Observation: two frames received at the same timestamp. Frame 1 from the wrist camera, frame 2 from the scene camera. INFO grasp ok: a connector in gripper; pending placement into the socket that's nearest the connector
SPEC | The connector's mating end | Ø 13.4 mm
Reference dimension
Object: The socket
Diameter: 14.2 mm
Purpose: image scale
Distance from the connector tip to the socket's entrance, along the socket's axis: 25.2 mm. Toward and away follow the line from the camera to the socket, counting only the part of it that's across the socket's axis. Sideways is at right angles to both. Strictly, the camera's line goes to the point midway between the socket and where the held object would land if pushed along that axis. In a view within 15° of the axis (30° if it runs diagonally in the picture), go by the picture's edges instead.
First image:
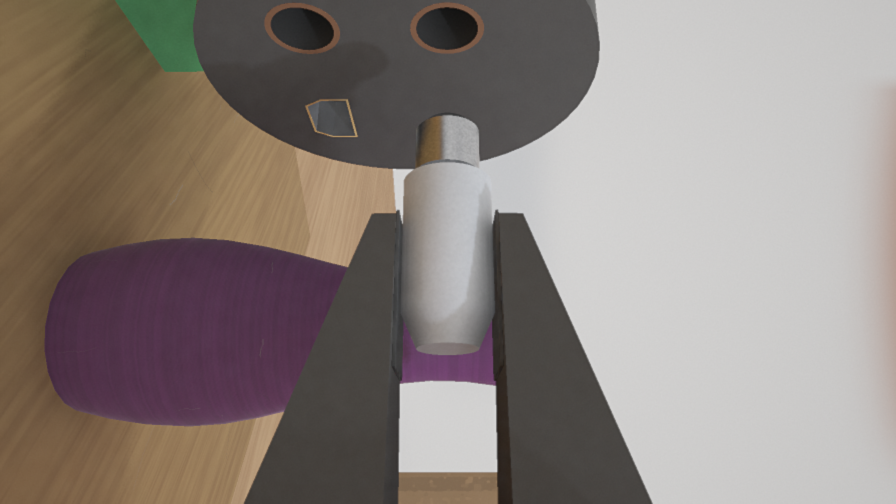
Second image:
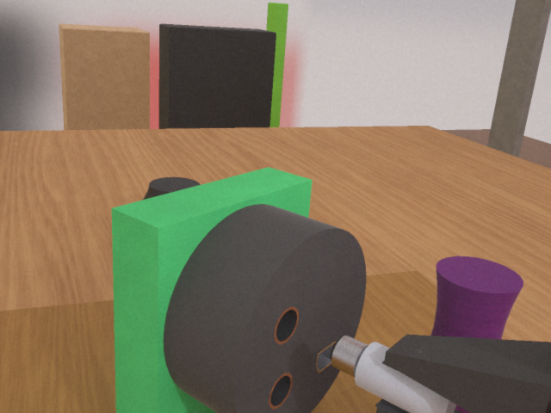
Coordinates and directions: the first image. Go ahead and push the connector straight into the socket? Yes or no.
Yes. It's lined up and straight, so guide it straight in.

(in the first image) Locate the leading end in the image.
x=447, y=124

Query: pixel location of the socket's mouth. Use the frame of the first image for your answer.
x=447, y=29

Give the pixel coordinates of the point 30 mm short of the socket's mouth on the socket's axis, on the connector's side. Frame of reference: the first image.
x=447, y=144

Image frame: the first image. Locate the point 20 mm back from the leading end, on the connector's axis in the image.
x=447, y=210

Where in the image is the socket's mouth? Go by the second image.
x=286, y=325

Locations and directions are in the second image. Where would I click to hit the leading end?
x=336, y=349

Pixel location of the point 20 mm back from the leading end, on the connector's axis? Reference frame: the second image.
x=381, y=370

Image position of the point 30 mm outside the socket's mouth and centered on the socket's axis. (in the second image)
x=347, y=354

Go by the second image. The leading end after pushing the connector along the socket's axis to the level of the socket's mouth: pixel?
x=286, y=325

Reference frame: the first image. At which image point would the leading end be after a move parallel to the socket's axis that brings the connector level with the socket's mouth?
x=447, y=29

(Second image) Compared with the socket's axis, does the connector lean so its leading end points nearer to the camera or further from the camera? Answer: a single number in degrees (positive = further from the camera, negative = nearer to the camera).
0
